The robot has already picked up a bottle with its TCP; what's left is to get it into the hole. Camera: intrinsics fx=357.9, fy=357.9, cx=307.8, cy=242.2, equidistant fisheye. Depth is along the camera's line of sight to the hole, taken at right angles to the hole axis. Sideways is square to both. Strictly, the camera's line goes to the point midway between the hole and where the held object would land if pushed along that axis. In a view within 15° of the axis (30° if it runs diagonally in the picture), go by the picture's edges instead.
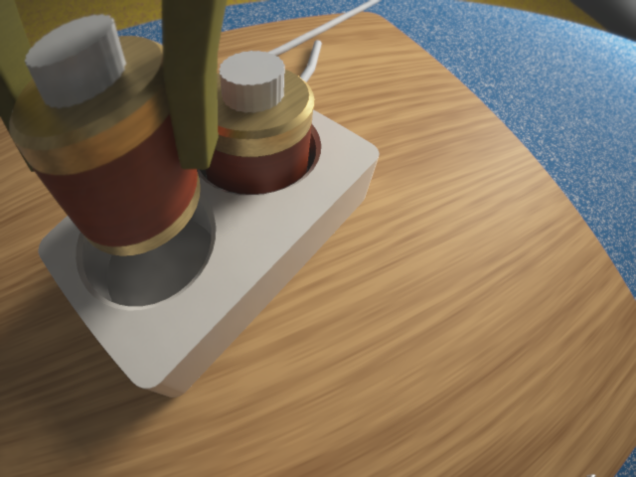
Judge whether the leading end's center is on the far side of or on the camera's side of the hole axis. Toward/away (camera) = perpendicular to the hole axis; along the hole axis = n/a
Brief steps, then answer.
Leading end at (138, 200), hole at (141, 237)
Gap along the axis ≈ 11.0 mm
Pushed straight in, it lands at (147, 217)
Its miss has a component of 13.5 px away from the camera
Scale that way ≈ 2.13 px/mm
Offset = 13.5 / 2.13 = 6.3 mm
Answer: Far side
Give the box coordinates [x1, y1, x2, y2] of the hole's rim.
[80, 181, 210, 304]
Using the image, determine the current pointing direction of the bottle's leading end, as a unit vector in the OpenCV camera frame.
[-0.07, 0.49, 0.87]
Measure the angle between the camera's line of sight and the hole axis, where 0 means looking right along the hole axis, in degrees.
37
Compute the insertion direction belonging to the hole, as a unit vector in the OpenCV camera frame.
[-0.07, 0.49, 0.87]
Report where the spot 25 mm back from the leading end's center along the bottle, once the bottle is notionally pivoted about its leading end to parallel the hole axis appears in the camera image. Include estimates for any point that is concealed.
(114, 151)
